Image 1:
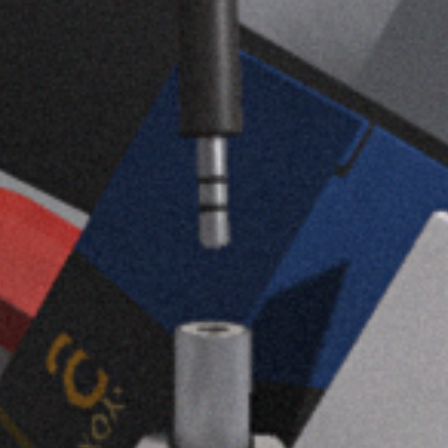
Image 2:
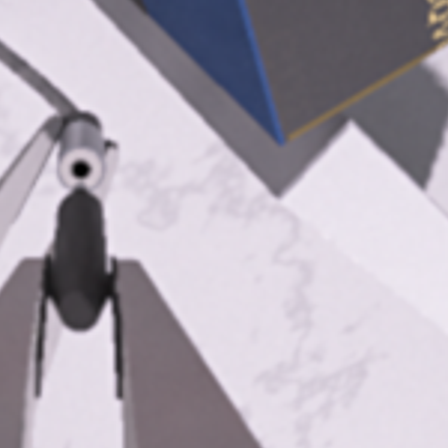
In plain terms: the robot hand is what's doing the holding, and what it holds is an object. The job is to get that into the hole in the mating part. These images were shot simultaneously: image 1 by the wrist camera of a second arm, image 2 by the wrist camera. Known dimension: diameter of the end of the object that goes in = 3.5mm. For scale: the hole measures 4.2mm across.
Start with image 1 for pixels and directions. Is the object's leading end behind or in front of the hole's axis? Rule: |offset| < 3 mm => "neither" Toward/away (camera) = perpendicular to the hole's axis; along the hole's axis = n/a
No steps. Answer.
neither

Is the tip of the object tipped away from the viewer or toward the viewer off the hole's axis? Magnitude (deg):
Toward, 6°

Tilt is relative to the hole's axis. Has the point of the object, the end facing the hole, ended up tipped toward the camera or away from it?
Toward the camera
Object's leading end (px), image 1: (214, 246)
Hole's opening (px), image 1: (212, 329)
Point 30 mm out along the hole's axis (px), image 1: (216, 88)
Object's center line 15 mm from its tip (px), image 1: (210, 126)
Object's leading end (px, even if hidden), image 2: (80, 191)
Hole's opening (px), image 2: (80, 169)
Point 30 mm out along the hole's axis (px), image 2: (79, 237)
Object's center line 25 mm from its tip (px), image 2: (80, 235)
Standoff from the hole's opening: 10.4 mm
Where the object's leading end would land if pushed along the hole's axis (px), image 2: (80, 170)
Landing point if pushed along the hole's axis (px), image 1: (213, 329)

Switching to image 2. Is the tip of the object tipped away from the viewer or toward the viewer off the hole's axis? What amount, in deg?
Away, 6°

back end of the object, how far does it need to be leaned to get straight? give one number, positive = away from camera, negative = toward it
+6°
